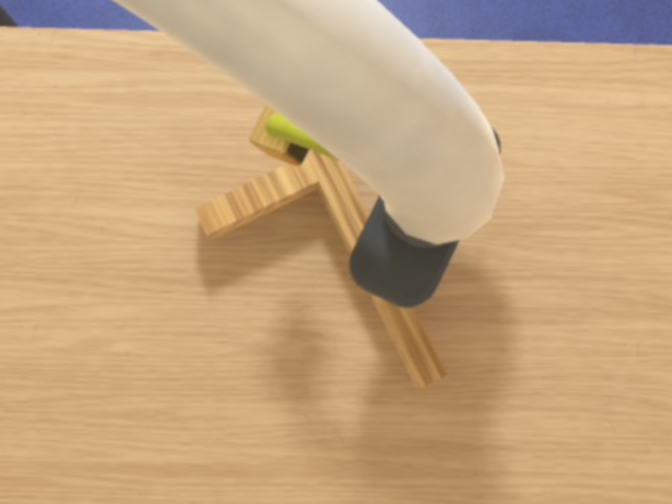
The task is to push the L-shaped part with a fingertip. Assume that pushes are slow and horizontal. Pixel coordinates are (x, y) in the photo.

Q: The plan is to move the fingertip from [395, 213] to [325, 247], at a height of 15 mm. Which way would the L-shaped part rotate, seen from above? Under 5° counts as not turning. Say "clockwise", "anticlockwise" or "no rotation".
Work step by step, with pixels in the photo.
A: In the photo, it goes mostly left.
The center of mass is at [336, 243].
The push's line passes through the center of mass.
Pushing left, through the center of mass, slides it with almost no turn.
Answer: no rotation
